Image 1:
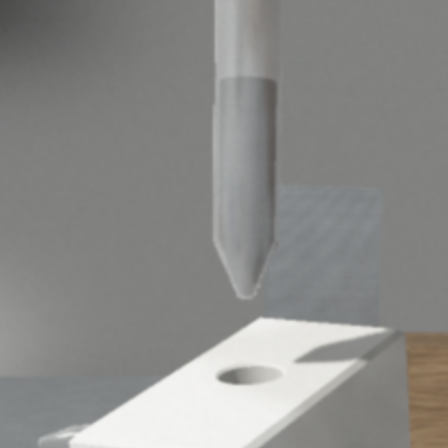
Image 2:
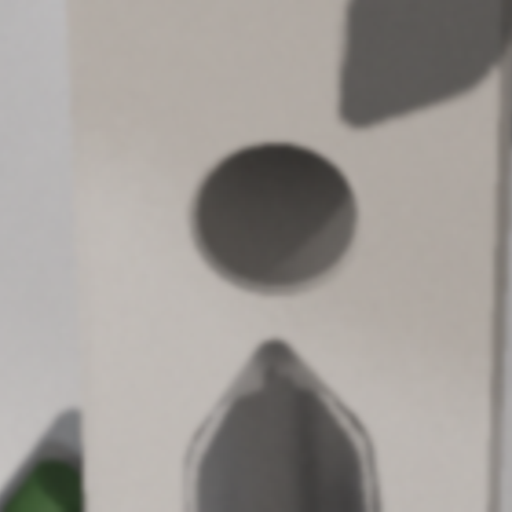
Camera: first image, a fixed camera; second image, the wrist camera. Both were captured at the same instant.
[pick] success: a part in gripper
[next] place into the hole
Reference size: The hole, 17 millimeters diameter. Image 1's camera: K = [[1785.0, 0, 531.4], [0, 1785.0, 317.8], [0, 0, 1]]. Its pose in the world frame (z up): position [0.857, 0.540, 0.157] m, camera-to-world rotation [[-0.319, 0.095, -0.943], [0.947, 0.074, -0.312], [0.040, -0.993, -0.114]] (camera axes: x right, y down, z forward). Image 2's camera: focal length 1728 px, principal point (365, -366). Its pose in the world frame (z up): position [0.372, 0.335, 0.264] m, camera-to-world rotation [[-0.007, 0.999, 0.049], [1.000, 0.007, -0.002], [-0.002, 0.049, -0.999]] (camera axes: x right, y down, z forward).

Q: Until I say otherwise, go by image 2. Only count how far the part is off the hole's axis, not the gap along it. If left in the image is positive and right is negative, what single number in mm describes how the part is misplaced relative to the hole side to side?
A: -0.9 mm

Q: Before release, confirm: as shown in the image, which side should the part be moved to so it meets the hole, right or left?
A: Left

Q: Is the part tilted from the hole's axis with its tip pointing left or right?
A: Left

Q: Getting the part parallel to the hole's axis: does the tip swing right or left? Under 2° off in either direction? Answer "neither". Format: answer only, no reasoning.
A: Right

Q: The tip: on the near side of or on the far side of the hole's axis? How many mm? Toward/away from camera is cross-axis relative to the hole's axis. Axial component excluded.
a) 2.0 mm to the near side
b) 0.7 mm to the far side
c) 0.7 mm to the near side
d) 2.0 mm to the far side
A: b
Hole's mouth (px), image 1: (250, 373)
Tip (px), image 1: (246, 296)
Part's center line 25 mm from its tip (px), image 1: (247, 202)
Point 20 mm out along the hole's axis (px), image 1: (244, 300)
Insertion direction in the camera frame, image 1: [0.02, 0.95, 0.30]
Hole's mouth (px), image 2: (276, 218)
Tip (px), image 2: (273, 358)
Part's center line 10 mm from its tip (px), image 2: (277, 432)
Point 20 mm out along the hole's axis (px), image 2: (265, 342)
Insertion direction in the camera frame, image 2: [0.00, -0.25, 0.97]
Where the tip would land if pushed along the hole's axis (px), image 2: (284, 225)
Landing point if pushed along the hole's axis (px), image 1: (251, 374)
